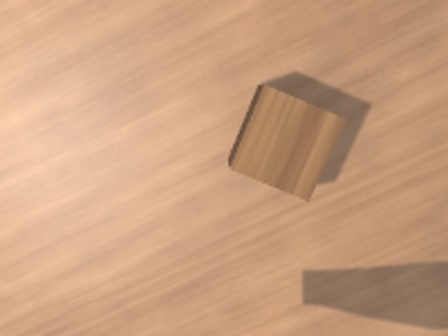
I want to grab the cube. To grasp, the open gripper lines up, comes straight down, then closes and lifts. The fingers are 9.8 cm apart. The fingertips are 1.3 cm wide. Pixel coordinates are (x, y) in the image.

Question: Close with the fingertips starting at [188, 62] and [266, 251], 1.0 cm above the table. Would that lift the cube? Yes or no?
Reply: No
